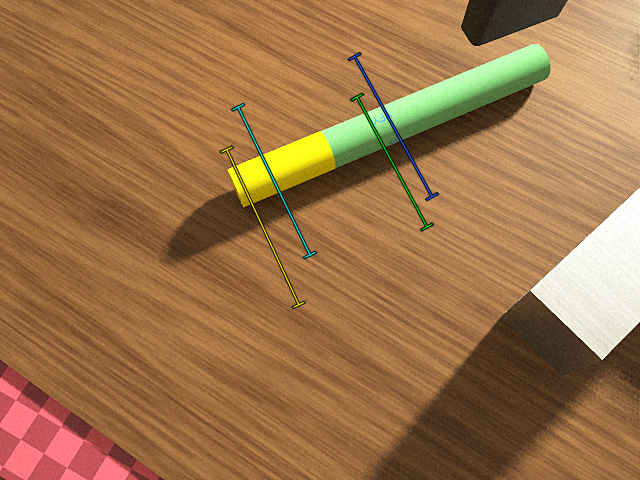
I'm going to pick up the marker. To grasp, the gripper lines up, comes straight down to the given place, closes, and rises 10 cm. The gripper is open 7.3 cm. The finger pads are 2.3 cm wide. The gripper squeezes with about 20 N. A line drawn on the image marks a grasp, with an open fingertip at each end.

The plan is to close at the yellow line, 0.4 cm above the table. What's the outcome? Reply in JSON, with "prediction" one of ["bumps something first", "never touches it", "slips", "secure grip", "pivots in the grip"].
{"prediction": "secure grip"}
